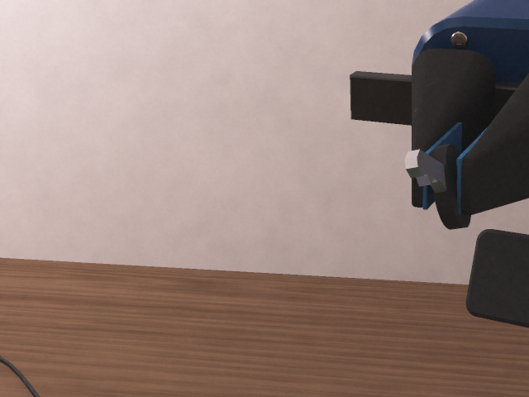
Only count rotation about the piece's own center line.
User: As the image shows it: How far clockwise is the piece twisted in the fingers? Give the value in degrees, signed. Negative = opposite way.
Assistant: -17
